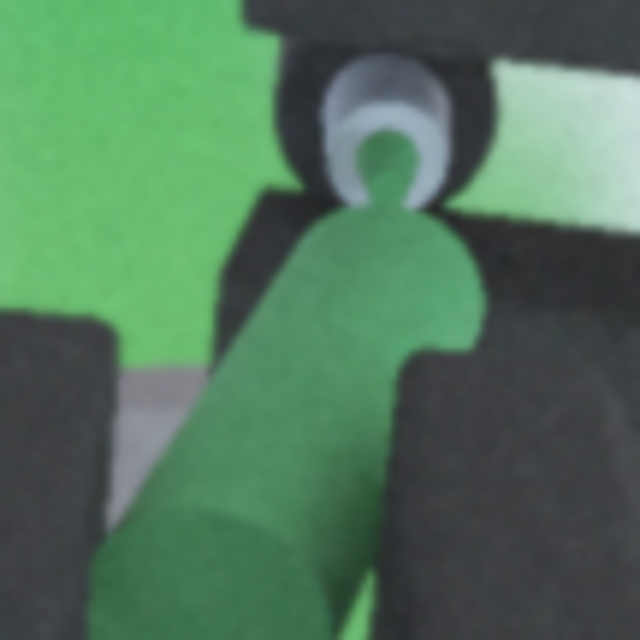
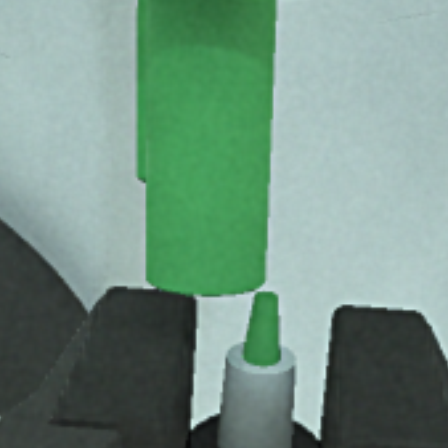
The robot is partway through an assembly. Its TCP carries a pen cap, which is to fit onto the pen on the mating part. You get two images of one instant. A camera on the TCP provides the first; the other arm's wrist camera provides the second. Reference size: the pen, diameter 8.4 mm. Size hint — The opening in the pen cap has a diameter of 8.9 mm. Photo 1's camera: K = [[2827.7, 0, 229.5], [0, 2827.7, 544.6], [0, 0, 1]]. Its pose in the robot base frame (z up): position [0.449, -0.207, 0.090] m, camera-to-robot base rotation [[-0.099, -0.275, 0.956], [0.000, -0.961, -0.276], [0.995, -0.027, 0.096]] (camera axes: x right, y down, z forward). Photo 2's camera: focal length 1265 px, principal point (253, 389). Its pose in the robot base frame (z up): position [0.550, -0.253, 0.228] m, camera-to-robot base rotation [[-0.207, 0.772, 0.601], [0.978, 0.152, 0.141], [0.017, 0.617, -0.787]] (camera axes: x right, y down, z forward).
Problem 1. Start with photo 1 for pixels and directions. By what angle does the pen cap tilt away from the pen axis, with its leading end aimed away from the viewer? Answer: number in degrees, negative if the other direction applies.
-1
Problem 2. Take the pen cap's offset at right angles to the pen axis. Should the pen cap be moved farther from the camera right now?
No
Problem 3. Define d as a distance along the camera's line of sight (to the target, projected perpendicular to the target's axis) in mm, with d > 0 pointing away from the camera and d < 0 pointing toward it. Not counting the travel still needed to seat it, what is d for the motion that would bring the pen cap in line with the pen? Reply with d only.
-6
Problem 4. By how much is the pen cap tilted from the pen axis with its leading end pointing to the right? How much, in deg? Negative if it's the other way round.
11
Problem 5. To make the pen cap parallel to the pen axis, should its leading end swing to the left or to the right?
Left
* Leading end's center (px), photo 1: (383, 297)
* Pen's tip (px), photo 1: (388, 192)
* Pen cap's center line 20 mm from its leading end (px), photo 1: (318, 417)
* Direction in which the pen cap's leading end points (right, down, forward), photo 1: [0.23, -0.41, 0.88]
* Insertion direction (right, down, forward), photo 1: [0.04, -0.40, 0.91]
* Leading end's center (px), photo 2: (205, 281)
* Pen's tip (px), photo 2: (266, 296)
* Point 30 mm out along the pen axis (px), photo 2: (290, 6)
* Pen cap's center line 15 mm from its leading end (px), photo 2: (209, 136)
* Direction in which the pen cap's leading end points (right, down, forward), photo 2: [-0.04, 0.94, 0.33]
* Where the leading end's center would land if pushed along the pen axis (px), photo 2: (204, 292)
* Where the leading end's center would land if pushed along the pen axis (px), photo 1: (383, 291)
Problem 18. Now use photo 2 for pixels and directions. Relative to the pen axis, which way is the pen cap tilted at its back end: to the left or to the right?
Left
